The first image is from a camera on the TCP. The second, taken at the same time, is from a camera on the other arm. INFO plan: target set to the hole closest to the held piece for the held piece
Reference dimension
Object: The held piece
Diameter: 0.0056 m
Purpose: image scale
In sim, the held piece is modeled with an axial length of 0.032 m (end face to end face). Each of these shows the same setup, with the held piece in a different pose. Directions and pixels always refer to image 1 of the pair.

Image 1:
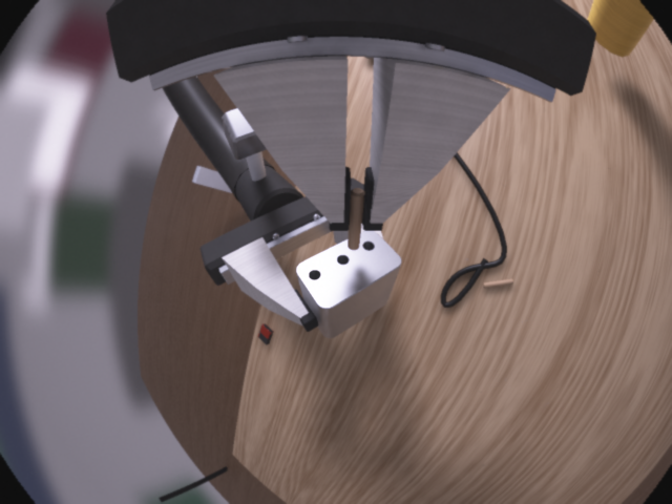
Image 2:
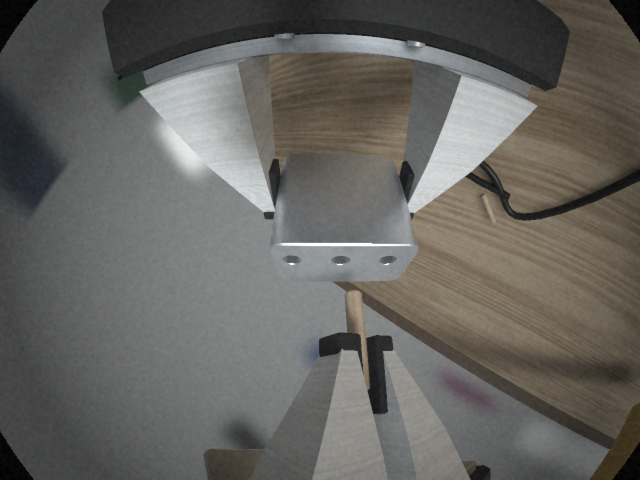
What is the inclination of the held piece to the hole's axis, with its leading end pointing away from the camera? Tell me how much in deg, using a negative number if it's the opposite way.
-3
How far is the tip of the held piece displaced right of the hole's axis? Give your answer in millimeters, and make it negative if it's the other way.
5
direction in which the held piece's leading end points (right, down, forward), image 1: [-0.01, 0.64, 0.77]

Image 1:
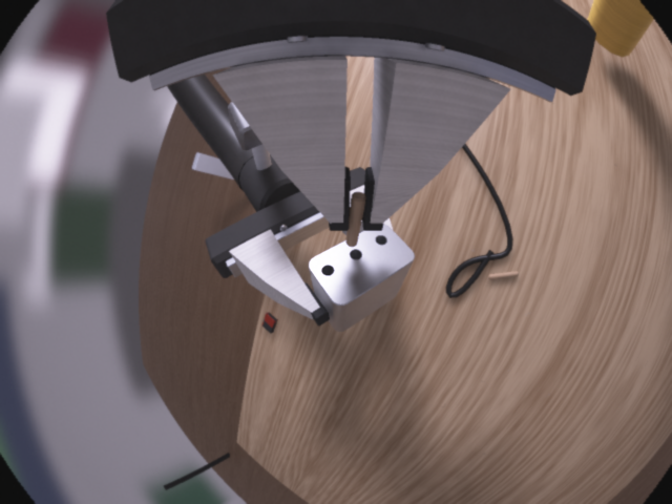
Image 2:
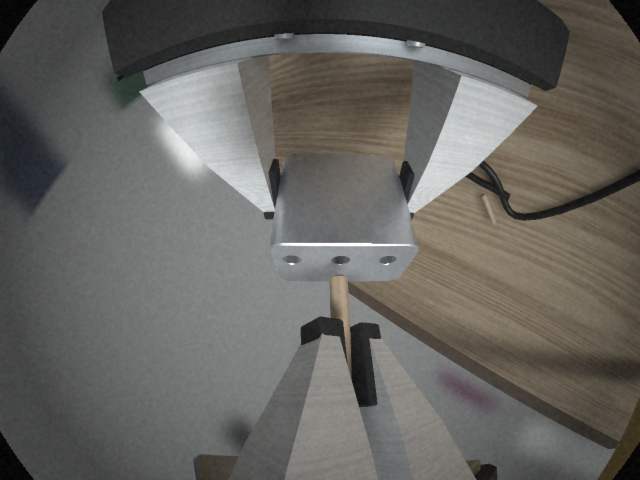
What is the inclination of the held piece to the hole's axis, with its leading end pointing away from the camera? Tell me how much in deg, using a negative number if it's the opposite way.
2
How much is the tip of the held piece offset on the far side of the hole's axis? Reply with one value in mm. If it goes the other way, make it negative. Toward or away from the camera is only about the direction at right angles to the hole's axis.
1
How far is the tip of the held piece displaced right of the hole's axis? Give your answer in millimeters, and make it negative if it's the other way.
-3
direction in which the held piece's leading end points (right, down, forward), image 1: [-0.05, 0.52, 0.86]

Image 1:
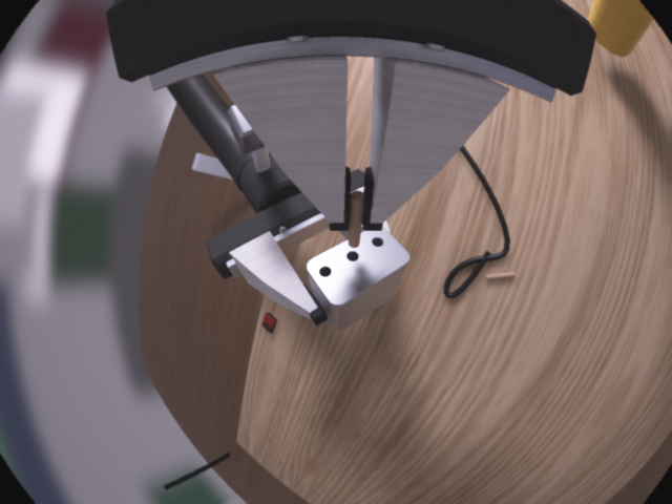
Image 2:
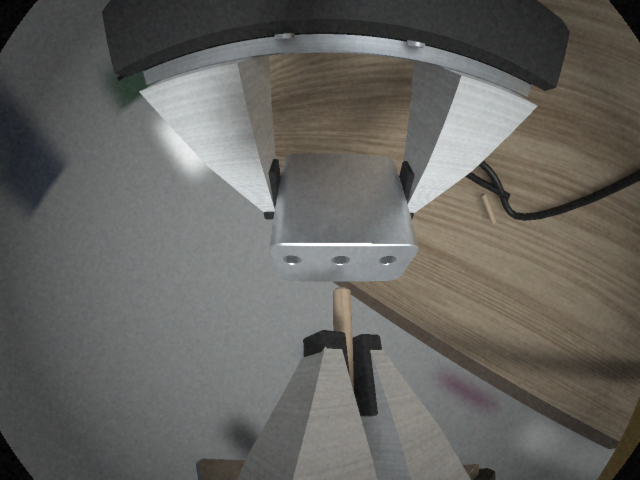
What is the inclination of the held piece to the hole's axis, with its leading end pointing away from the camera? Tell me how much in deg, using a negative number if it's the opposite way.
0
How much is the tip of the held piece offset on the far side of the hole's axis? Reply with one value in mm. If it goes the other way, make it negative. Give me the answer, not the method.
0
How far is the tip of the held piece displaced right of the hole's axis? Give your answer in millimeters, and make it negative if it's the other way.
0
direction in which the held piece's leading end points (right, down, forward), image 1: [0.00, 0.55, 0.83]

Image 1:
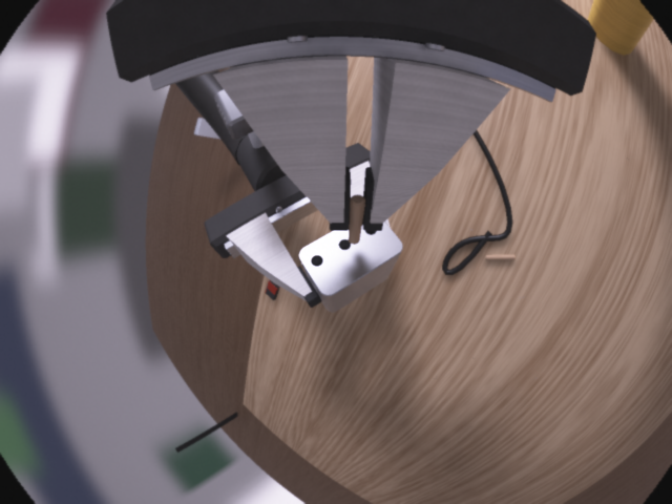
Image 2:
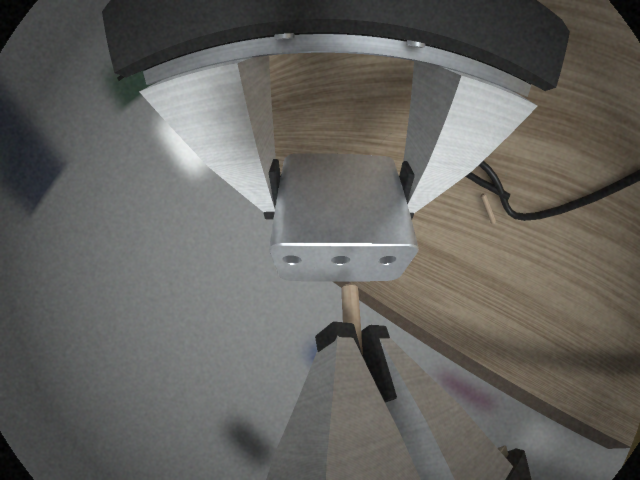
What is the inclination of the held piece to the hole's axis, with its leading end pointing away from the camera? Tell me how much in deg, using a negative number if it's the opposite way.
-1
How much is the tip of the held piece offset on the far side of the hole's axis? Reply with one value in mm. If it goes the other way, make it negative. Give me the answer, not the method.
-1
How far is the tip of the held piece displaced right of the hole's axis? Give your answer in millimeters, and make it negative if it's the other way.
4
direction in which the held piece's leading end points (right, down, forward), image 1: [0.01, 0.42, 0.91]

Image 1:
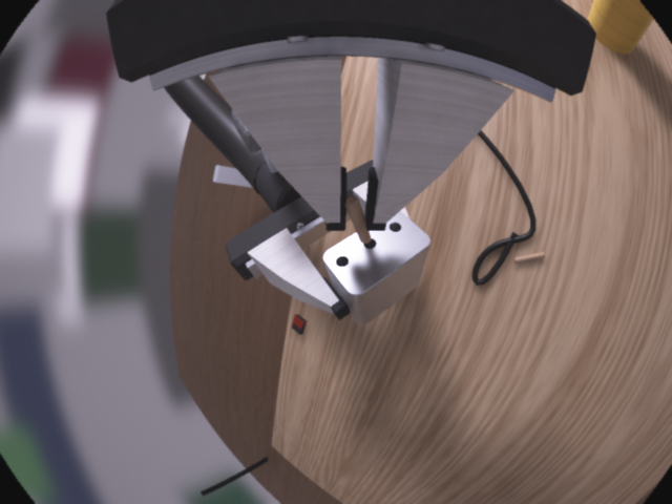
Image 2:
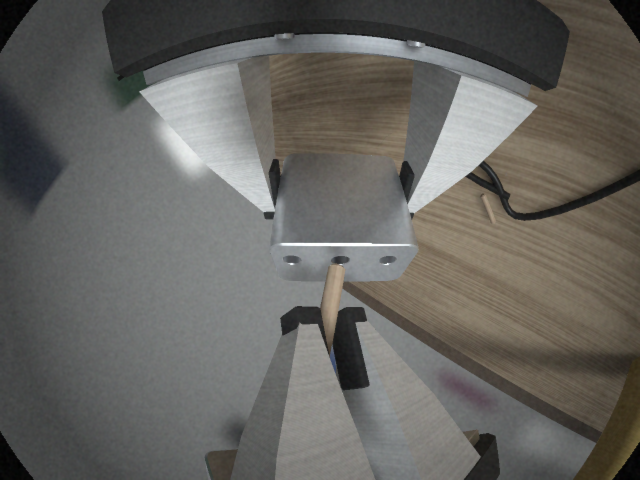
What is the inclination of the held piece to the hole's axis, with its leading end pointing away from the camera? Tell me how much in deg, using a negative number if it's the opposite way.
9
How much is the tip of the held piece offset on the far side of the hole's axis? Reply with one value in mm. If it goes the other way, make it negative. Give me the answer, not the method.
1
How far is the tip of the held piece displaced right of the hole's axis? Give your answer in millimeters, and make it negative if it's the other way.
-2
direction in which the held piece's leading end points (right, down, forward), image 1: [0.26, 0.39, 0.88]
